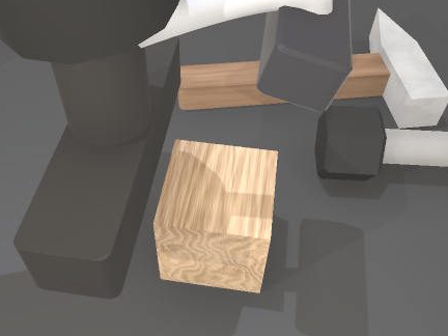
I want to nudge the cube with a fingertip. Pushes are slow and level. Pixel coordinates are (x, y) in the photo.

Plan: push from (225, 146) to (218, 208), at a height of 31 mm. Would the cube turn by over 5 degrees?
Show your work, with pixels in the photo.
In the photo, it goes mostly down.
The center of mass is at (217, 216).
The push's line passes through the center of mass.
Pushing down, through the center of mass, slides it with almost no turn.
Answer: No.
